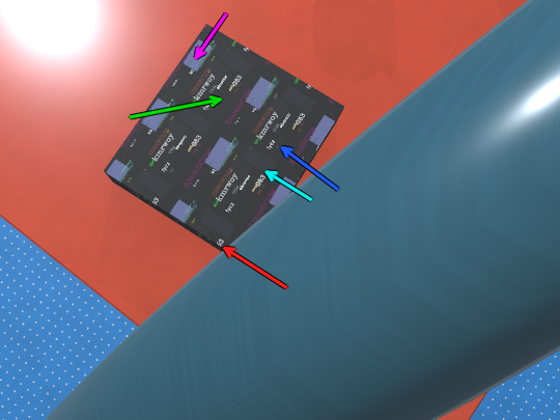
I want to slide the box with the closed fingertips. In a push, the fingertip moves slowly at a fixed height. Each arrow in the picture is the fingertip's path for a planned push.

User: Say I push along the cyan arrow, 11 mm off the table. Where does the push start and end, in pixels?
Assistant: From (310, 199) to (267, 172)

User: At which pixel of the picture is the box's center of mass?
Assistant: (225, 145)

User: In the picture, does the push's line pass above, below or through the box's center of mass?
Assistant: Through it

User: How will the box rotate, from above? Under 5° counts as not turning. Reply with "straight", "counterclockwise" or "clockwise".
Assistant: straight
